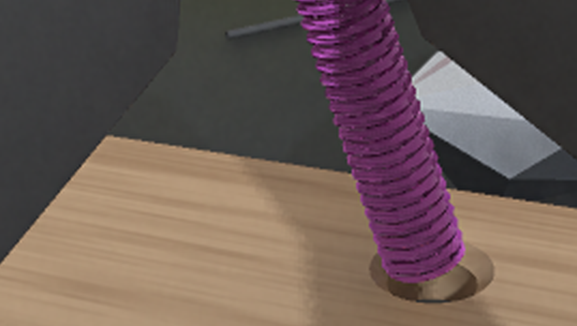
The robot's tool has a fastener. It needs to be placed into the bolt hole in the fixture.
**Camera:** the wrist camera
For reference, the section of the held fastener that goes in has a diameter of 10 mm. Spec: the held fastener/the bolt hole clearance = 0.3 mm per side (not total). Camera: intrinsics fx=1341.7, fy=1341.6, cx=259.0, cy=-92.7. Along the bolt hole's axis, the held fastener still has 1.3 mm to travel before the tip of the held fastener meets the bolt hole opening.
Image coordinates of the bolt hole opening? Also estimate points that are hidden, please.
(431, 268)
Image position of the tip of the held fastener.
(425, 259)
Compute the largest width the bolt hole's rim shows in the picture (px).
91
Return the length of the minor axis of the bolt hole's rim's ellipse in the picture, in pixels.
49
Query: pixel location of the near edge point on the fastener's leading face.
(426, 282)
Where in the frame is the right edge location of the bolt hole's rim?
(477, 268)
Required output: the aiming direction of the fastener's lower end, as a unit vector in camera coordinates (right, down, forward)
[0.31, 0.91, 0.26]
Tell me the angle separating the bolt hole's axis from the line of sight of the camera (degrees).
59
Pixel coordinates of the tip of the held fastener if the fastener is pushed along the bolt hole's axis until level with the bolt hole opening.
(425, 269)
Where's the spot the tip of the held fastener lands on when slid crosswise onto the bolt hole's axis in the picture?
(431, 258)
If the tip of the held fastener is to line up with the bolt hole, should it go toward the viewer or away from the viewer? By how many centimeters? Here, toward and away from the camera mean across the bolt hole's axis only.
0.02 cm away
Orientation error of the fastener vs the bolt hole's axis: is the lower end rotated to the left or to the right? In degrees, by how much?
15 degrees right
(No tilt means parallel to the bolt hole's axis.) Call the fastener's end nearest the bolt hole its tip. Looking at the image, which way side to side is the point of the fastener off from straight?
Right
